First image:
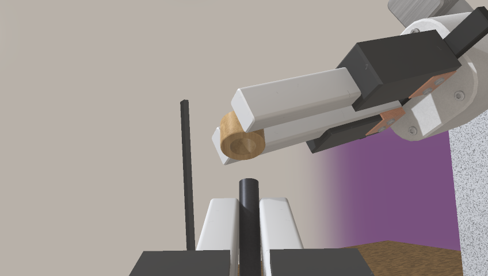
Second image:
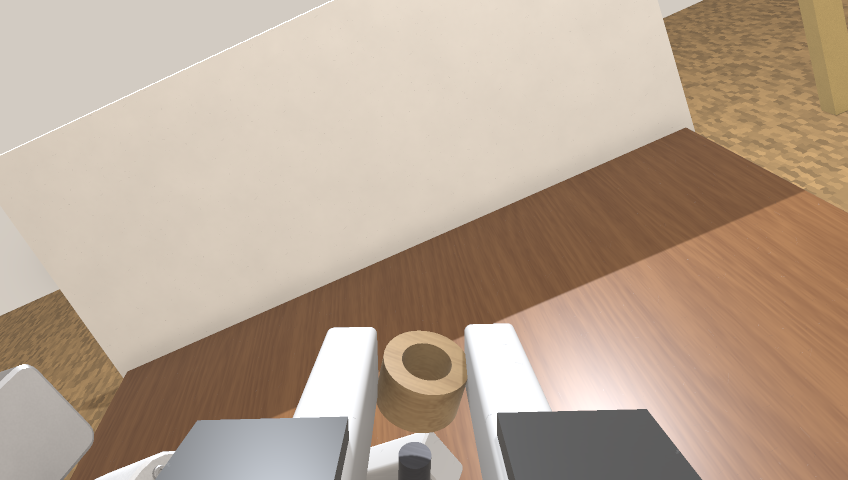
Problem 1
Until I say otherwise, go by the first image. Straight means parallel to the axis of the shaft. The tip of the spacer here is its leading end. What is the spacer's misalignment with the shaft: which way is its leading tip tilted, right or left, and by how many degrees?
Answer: Right, 2 degrees

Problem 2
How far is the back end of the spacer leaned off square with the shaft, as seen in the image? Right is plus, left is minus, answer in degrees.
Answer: -2°

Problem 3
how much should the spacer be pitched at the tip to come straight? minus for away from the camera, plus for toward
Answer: -9°

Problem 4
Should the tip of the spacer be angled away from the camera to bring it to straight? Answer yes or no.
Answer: yes

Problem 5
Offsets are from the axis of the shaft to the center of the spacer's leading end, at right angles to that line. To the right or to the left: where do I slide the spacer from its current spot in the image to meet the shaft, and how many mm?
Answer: To the right, 2.1 mm

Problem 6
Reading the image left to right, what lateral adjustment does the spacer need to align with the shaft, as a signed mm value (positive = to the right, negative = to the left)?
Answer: +2.1 mm
